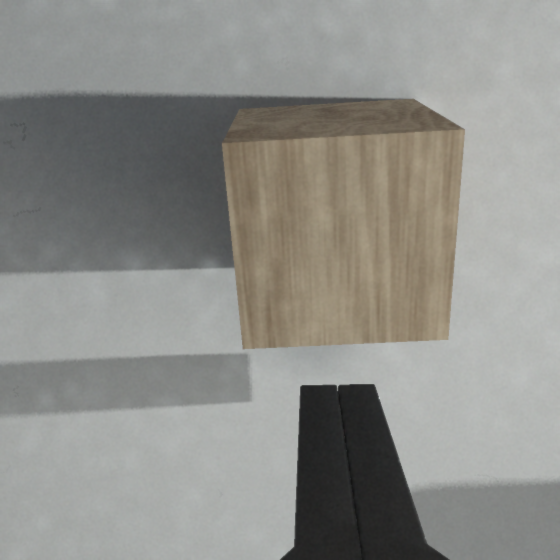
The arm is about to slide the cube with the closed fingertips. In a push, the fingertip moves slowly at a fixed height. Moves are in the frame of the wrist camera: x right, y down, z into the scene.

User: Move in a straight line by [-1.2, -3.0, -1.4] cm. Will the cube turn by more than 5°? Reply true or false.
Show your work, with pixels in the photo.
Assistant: The push goes from [337, 410] to [282, 276].
In the photo, it goes mostly up.
The center of mass is at [334, 214]. Projected to the push's height, it's at [333, 210].
The push's line passes left of the center of mass.
Pushing up, left of the center of mass, turns it clockwise.
Answer: true

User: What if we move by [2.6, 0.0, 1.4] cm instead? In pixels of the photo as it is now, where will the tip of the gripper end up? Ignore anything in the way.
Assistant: [436, 397]

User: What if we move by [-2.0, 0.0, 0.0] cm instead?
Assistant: [247, 410]

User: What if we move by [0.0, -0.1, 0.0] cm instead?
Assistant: [337, 405]

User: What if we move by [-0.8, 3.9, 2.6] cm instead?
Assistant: [297, 532]

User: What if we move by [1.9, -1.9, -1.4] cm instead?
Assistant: [438, 331]
